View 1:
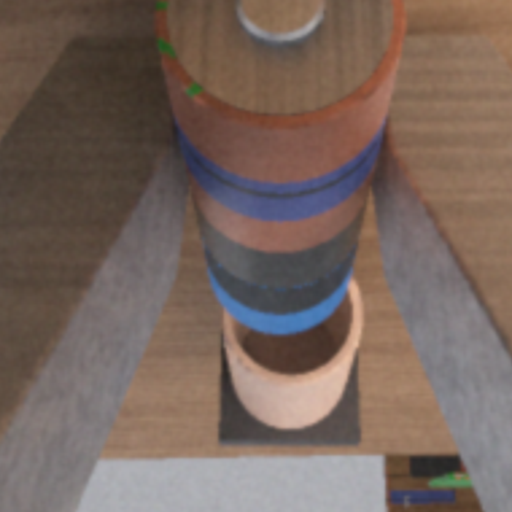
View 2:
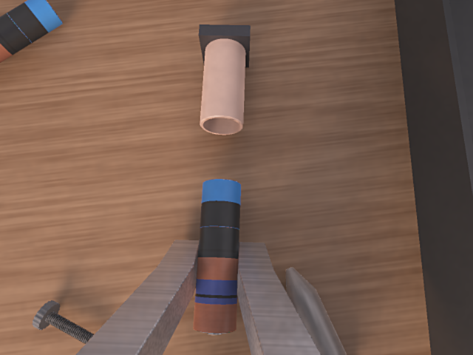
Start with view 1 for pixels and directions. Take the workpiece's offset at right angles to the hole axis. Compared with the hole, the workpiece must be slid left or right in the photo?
Right

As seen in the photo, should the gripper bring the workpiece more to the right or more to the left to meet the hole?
It should bring it more to the right.

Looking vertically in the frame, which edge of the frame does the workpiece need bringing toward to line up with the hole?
The top edge
